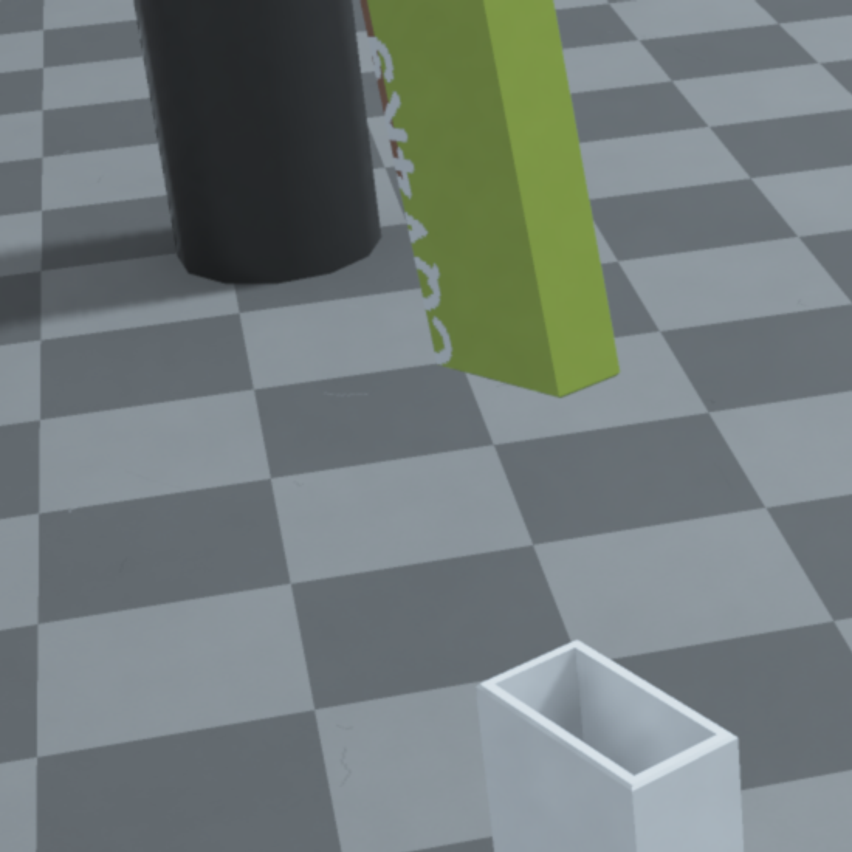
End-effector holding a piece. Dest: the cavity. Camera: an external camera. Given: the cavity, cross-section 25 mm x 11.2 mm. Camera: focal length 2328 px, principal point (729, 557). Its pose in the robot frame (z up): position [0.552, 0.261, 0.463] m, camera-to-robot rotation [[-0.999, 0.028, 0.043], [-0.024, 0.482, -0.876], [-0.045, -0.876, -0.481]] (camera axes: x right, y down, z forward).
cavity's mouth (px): (603, 708)
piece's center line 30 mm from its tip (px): (467, 66)
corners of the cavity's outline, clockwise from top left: (494, 683), (575, 647), (717, 734), (634, 776)
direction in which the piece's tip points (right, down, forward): [0.15, 0.91, 0.38]
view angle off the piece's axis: 73 deg
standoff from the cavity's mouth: 41.6 mm
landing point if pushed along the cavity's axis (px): (560, 728)
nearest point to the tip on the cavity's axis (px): (573, 354)

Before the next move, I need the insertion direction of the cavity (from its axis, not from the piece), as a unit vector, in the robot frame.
[0.00, 0.00, -1.00]

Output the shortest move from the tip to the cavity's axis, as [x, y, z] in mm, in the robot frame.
[-4.3, -3.8, 0.0]

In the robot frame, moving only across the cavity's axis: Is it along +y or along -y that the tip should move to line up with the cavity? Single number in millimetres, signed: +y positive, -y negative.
-3.8

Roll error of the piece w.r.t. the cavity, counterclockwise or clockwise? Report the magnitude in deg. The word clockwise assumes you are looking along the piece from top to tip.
0 deg

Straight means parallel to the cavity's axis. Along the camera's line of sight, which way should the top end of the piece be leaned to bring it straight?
Toward the camera

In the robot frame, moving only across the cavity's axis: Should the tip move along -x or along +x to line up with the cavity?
-x

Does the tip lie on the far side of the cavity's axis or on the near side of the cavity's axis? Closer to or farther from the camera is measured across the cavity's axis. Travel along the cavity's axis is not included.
near side

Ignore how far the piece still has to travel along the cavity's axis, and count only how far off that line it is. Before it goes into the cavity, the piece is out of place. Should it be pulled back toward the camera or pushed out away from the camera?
Pushed out

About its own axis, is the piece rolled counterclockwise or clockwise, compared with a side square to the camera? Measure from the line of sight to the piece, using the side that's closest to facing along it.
counterclockwise

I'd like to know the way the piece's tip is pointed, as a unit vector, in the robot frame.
[-0.11, 0.10, -0.99]

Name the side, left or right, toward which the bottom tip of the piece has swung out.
right

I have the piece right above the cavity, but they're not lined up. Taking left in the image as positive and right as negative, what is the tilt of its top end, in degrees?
5°

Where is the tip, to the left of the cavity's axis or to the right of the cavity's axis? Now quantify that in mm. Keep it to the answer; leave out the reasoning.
left, 4.7 mm
